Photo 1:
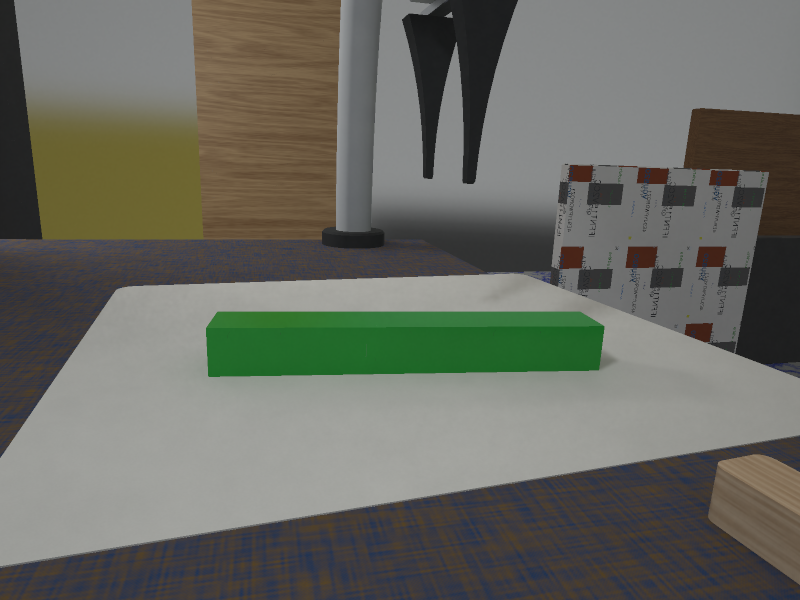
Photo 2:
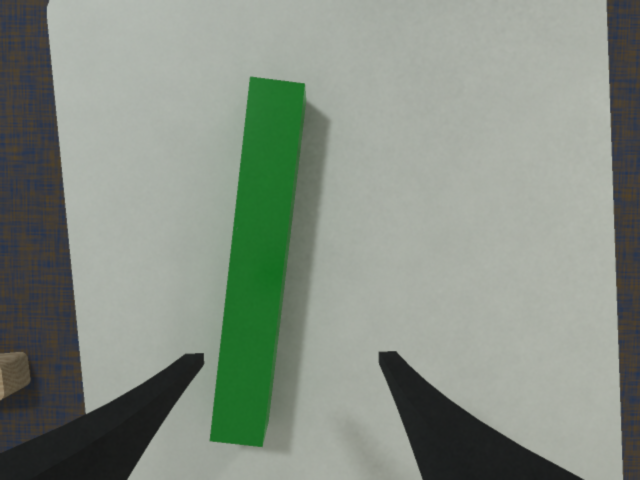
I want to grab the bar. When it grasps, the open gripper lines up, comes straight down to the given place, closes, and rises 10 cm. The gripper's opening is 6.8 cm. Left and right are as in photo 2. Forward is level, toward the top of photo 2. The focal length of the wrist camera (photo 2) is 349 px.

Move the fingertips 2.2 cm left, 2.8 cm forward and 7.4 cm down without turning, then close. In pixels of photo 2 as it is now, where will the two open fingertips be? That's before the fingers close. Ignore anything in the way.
(205, 266) and (319, 265)

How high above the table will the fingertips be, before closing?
3.3 cm

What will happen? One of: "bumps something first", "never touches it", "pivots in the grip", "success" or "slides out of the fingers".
never touches it

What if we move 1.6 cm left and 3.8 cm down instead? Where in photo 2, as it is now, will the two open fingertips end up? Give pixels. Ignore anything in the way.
(195, 329) and (332, 328)

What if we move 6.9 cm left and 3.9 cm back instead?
(28, 456) and (202, 454)

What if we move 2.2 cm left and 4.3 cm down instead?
(187, 326) and (320, 325)
